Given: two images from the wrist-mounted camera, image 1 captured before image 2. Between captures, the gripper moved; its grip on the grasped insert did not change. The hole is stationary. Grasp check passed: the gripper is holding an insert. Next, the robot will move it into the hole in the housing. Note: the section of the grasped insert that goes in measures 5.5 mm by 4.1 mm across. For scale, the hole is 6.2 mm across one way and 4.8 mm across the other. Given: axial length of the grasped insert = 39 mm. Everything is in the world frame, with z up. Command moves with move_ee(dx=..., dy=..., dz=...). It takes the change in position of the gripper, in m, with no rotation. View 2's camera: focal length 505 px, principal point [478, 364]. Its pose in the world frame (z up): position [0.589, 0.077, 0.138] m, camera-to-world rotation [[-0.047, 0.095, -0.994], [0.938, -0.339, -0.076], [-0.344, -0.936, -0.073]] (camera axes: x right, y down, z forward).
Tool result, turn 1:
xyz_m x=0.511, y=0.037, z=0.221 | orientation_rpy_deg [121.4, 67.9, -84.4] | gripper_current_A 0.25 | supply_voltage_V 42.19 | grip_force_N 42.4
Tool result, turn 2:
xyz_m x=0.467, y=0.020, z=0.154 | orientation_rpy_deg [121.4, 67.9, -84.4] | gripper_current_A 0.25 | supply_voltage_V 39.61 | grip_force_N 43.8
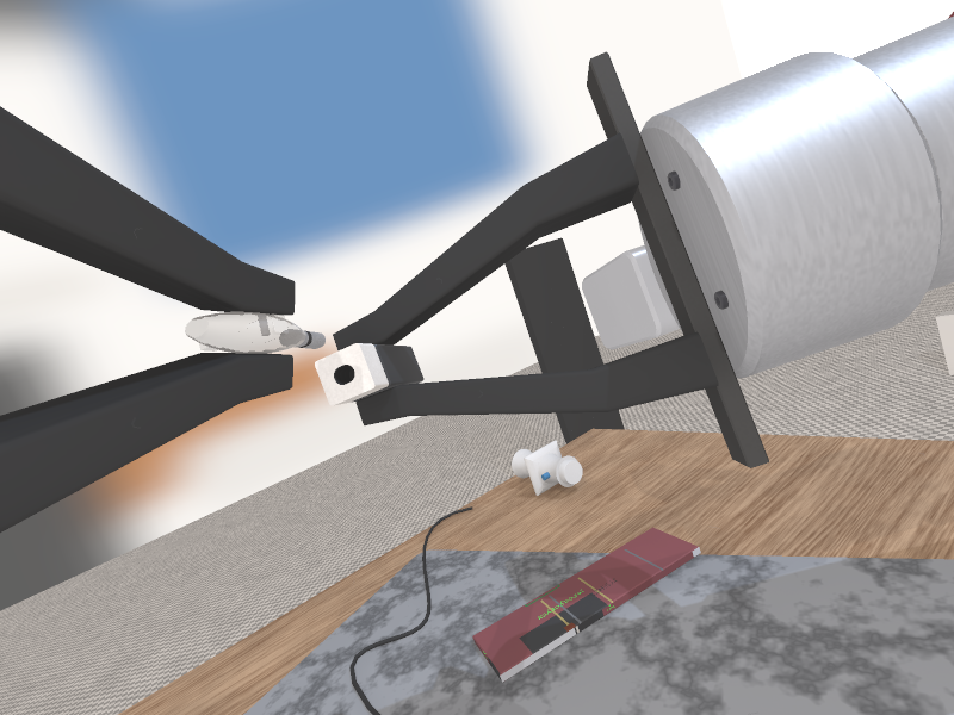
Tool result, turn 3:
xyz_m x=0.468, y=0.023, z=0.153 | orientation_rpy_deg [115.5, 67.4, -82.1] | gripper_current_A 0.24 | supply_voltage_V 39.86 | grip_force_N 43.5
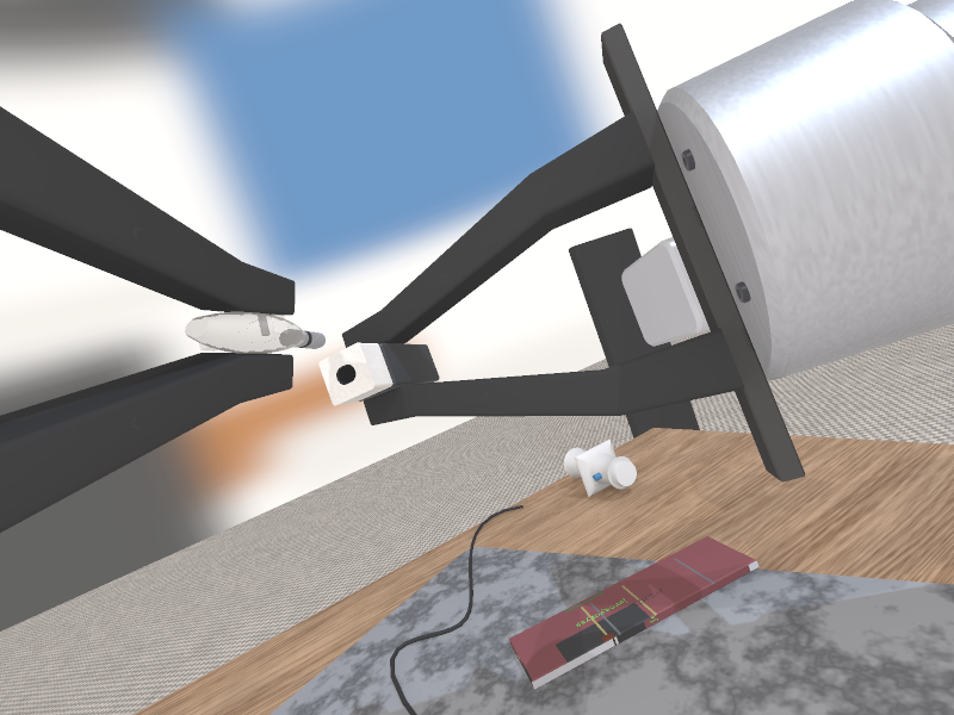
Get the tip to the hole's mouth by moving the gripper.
move_ee(dx=-0.004, dy=0.003, dz=-0.011)
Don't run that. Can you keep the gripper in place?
move_ee(dx=0.000, dy=0.000, dz=0.000)
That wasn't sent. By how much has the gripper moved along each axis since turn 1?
x=-0.043, y=-0.014, z=-0.068
